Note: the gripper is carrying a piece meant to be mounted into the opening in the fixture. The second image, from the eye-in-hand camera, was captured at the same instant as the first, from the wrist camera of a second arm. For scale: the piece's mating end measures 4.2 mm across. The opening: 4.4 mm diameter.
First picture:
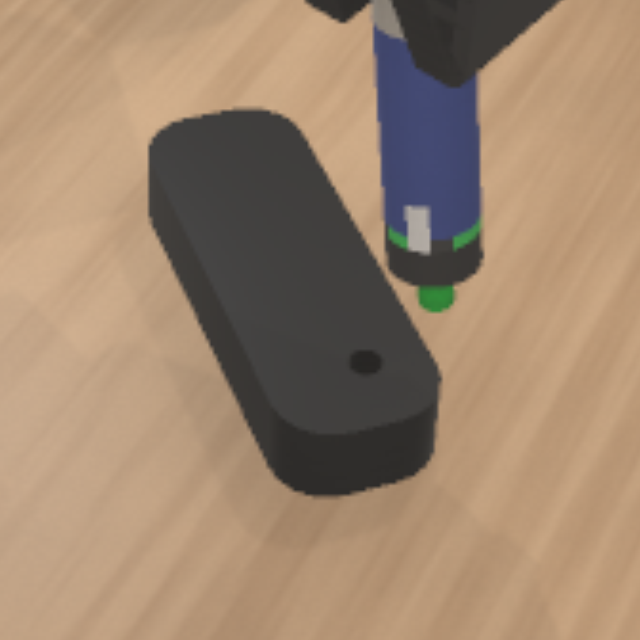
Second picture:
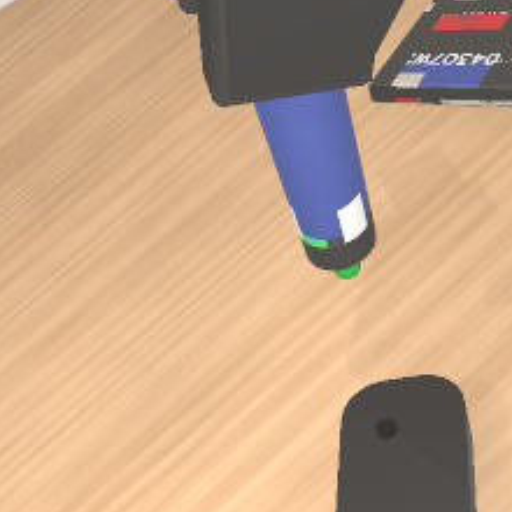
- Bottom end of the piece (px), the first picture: [436, 301]
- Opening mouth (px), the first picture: [365, 362]
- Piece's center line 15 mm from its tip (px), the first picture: [431, 194]
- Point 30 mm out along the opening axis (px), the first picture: [379, 175]
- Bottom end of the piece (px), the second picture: [348, 269]
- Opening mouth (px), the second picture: [386, 428]
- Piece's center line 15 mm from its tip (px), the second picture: [327, 197]
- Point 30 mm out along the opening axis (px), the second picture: [340, 308]
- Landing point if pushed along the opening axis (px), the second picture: [380, 361]
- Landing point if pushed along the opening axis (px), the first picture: [422, 444]
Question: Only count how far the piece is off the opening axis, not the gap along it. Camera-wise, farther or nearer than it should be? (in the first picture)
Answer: Nearer
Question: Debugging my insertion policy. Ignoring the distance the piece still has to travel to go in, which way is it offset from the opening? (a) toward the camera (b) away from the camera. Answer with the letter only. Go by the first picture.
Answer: a
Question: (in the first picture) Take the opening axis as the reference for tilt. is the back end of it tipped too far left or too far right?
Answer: left
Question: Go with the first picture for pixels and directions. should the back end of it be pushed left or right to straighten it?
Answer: right
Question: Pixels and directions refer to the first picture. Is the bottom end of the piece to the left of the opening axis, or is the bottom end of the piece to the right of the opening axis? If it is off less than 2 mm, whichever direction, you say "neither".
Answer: Right
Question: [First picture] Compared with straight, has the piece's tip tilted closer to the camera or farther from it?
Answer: Closer to the camera.
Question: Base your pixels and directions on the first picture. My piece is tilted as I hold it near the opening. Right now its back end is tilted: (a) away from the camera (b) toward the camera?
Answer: a
